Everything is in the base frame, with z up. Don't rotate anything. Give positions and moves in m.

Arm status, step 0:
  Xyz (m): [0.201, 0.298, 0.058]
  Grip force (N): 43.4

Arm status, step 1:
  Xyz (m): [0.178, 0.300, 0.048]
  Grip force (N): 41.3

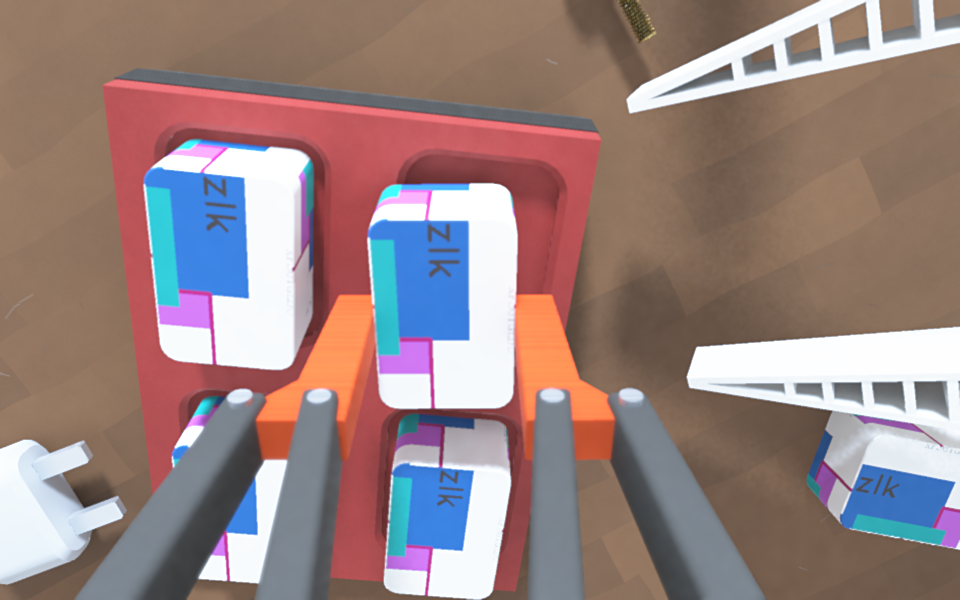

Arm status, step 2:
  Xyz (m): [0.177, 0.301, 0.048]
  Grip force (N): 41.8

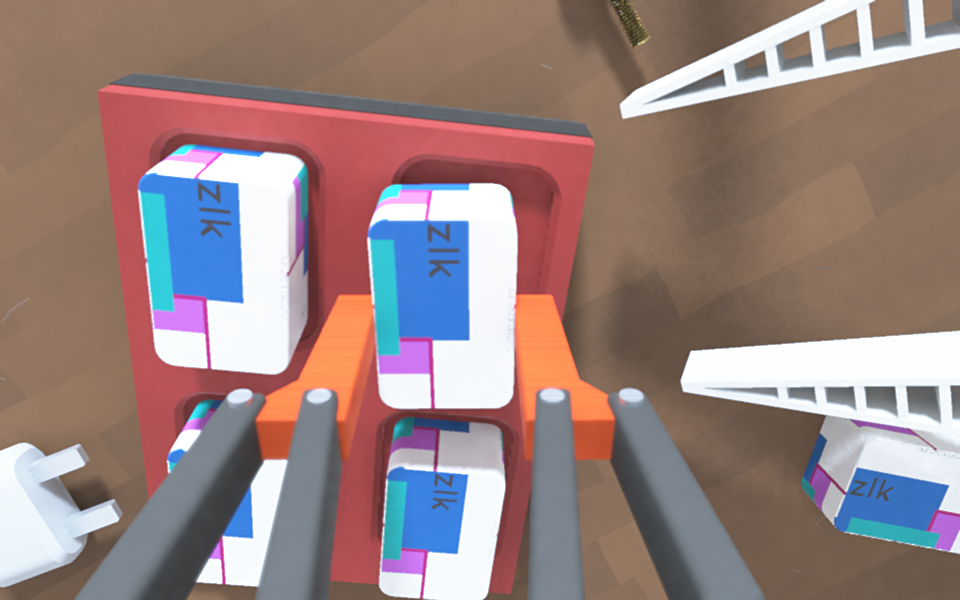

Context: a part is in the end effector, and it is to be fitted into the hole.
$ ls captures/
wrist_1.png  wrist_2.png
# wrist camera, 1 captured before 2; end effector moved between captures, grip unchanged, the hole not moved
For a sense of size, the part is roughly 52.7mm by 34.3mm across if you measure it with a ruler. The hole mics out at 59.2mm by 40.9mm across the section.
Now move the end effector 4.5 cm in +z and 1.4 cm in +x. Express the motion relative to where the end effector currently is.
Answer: [0.014, 0.000, 0.045]
